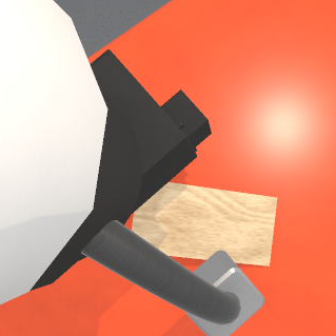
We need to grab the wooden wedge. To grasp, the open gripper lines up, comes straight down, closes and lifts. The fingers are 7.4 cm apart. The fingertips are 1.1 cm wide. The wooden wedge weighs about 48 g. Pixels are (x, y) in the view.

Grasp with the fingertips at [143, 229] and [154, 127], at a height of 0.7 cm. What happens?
A finger hits the wooden wedge on the way in.
